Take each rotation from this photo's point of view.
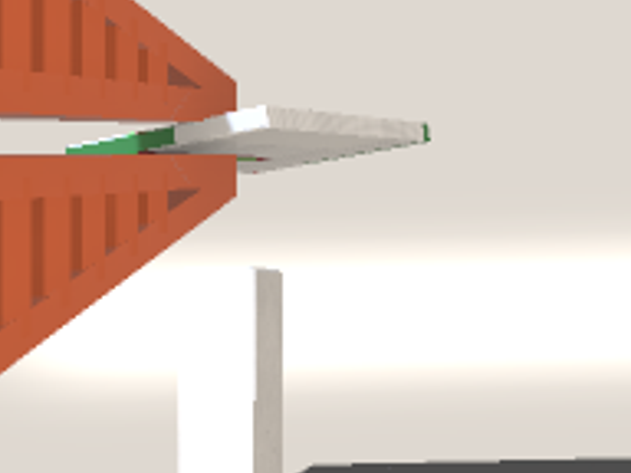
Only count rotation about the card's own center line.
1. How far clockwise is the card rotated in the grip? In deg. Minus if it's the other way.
-9
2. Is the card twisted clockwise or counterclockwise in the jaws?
Counterclockwise
